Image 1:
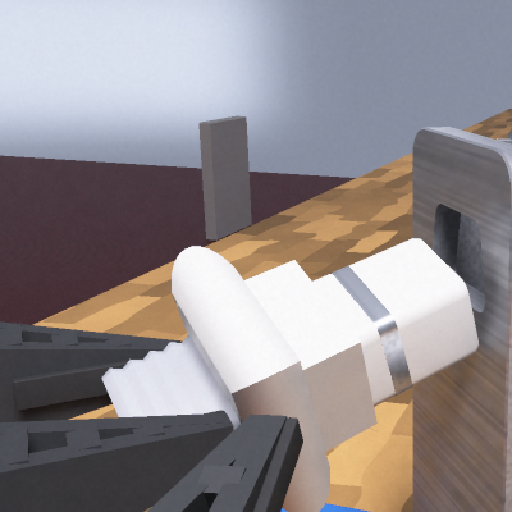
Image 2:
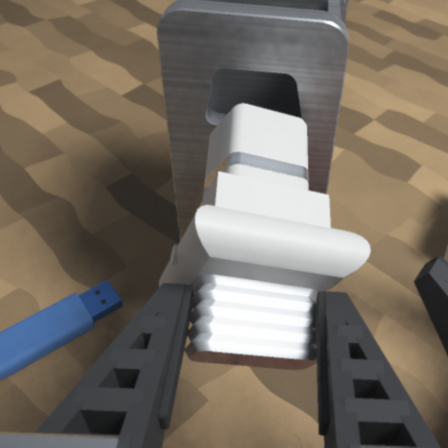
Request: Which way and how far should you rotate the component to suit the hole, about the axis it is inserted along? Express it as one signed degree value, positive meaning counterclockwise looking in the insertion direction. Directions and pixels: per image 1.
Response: +19°

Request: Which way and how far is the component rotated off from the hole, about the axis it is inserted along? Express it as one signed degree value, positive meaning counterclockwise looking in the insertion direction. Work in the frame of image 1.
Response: -19°

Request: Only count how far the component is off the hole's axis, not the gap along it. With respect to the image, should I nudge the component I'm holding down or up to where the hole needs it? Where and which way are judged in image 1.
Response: up

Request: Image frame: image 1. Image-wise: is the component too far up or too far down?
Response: Too far down

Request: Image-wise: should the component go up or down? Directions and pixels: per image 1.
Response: Up

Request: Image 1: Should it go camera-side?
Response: No.

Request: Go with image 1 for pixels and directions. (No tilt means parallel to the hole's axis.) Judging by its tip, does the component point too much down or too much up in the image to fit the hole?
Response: up

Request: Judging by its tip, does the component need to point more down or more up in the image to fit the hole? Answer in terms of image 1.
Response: down

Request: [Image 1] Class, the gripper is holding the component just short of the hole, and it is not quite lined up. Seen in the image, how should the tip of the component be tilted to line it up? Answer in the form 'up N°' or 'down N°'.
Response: down 17°
